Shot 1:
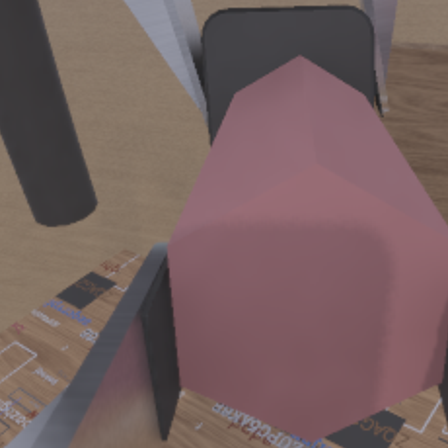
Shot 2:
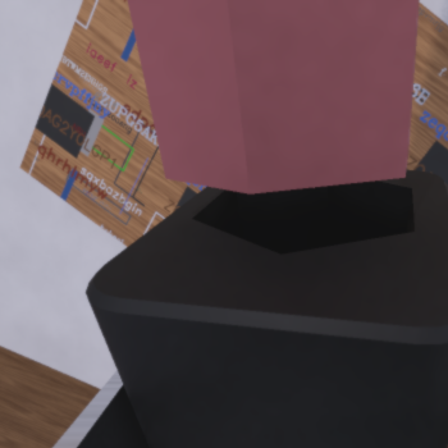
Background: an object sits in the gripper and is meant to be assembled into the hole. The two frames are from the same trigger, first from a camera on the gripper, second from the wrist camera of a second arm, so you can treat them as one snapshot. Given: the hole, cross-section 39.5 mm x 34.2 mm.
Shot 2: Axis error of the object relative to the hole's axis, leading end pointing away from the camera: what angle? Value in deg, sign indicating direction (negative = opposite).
-6
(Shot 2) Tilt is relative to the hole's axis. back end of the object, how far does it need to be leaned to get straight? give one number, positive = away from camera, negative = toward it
-6°
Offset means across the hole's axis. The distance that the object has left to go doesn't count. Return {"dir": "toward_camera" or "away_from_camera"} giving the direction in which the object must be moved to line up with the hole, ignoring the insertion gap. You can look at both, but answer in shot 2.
{"dir": "away_from_camera"}
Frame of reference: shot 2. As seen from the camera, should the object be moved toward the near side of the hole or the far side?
far
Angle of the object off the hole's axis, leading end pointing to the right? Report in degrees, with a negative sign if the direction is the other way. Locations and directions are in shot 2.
1
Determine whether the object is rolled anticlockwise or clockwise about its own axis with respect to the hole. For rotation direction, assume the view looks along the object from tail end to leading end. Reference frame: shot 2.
clockwise
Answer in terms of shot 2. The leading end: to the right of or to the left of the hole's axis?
left
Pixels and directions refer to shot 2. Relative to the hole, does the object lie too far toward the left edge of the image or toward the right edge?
It lies too far toward the left edge.
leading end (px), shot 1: (299, 131)
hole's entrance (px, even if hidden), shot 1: (294, 136)
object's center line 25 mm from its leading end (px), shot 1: (301, 157)
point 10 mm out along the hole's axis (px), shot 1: (293, 141)
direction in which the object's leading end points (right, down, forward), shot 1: [-0.05, -0.42, 0.91]
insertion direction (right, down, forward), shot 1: [0.00, -0.33, 0.95]
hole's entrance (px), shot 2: (310, 202)
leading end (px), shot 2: (295, 166)
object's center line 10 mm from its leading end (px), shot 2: (291, 93)
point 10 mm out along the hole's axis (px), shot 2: (308, 139)
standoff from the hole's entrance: 0.64 cm
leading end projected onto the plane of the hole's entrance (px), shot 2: (297, 206)
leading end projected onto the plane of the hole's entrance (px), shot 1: (300, 128)
